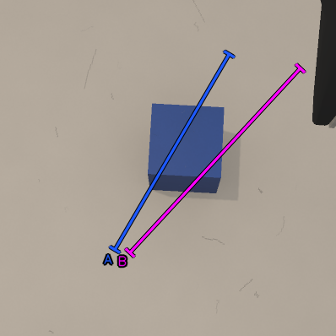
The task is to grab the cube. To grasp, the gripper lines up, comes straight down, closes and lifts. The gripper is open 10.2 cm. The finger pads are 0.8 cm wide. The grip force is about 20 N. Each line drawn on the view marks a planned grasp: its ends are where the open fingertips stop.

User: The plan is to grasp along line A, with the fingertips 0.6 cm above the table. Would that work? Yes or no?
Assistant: Yes
